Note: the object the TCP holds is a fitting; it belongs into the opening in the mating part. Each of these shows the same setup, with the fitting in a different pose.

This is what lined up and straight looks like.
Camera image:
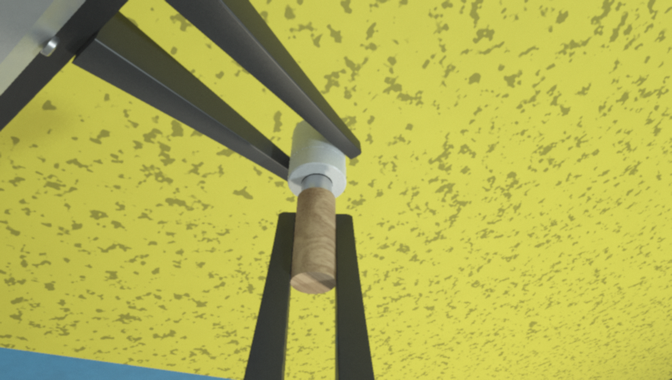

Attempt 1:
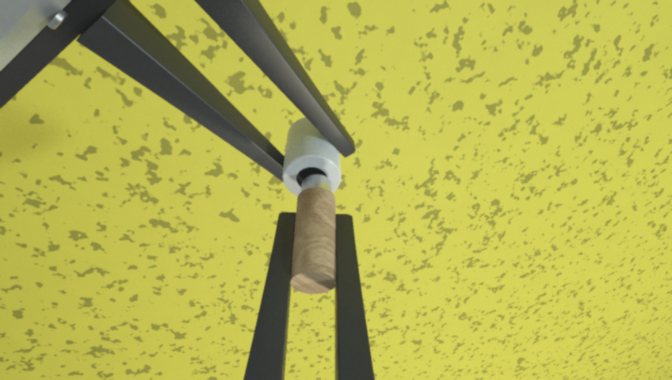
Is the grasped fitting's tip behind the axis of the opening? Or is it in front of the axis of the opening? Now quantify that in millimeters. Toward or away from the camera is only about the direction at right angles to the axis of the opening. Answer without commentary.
0.7 mm behind
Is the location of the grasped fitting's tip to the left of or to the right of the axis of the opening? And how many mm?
1.7 mm right
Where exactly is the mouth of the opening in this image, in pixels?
(311, 179)
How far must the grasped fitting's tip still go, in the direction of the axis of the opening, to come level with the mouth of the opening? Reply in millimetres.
1.9 mm

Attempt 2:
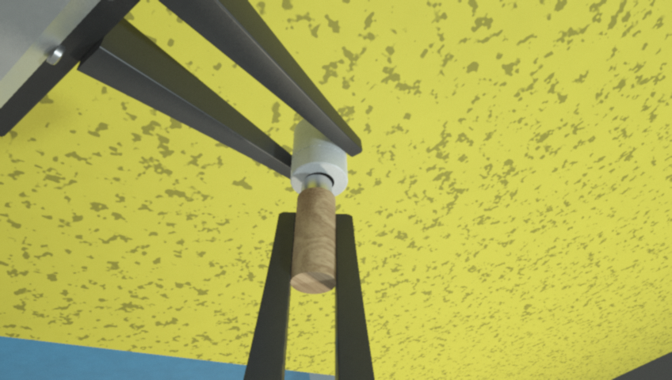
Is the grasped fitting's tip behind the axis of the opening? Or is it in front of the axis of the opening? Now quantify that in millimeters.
1.4 mm in front
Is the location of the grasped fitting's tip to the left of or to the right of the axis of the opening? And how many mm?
0.7 mm left
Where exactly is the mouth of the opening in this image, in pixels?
(319, 182)
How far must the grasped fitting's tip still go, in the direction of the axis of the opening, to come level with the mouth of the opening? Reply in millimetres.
2.1 mm
